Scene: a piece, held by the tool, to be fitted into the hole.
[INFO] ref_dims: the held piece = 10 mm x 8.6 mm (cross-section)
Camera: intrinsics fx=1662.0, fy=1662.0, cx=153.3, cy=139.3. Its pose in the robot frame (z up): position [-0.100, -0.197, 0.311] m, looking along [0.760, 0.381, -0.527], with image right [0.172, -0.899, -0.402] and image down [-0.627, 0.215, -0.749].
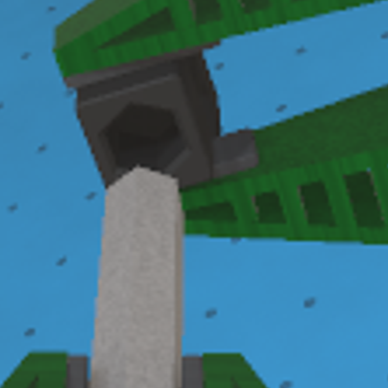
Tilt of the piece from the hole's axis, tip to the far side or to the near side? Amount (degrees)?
2 degrees to the near side

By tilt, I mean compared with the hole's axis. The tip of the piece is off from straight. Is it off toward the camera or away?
toward

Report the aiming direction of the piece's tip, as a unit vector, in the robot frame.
[0.97, 0.22, -0.11]

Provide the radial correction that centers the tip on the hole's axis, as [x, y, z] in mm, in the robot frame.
[0.0, 0.0, -0.1]

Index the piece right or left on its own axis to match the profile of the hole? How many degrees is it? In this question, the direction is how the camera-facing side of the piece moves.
8 degrees left

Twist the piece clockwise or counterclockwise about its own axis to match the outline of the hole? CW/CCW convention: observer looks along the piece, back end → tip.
Counterclockwise

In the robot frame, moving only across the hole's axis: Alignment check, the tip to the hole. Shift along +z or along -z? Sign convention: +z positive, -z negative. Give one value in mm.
-0.1

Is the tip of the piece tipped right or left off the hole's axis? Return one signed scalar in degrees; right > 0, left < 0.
1

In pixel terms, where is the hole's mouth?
(145, 143)

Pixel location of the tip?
(144, 199)

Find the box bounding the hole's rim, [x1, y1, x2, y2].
[106, 108, 184, 177]

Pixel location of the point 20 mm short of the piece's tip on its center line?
(140, 289)

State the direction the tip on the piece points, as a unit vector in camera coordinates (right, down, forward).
[0.02, -0.48, 0.88]

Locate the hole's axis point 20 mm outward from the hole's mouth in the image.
(145, 217)

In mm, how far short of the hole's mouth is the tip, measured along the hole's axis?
15.5 mm

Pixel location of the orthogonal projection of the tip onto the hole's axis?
(145, 199)

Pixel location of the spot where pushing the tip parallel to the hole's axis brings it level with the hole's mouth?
(145, 142)
